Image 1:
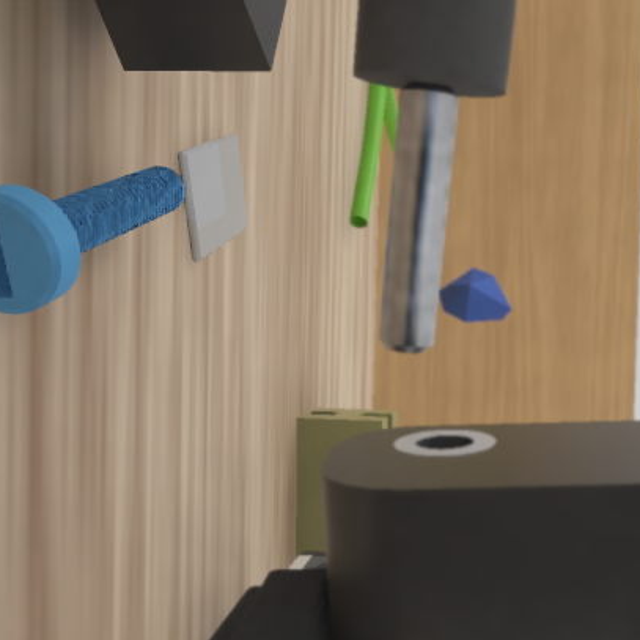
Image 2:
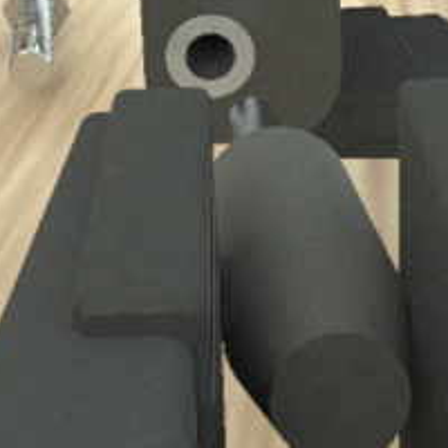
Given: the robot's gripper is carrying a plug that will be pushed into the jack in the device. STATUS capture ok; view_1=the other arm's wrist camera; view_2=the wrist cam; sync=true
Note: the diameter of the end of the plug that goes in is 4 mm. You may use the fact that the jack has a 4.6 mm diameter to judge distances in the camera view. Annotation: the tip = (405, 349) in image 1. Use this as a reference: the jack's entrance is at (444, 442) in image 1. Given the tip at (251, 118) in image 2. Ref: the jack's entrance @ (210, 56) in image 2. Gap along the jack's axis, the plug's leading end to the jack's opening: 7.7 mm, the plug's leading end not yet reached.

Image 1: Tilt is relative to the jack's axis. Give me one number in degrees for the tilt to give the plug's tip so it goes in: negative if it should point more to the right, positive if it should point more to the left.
-8°
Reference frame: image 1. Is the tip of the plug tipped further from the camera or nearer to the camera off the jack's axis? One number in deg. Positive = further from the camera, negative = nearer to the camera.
3
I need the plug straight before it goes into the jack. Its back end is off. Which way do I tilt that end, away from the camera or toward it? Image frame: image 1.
Away from the camera.
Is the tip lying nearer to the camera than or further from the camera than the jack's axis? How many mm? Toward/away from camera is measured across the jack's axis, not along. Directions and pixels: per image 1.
2.9 mm nearer
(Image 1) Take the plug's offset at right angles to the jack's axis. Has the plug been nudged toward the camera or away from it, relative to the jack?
Toward it
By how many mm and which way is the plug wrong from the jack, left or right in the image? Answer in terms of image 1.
2.7 mm left
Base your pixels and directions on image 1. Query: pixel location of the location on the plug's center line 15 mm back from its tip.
(425, 131)
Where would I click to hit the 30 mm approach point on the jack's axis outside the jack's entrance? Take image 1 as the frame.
(430, 27)
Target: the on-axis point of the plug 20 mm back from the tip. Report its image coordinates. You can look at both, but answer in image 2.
(280, 210)
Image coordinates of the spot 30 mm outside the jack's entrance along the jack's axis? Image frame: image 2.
(225, 237)
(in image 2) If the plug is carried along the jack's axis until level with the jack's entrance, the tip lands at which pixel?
(245, 80)
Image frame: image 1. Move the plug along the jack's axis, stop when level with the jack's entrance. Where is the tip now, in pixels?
(409, 453)
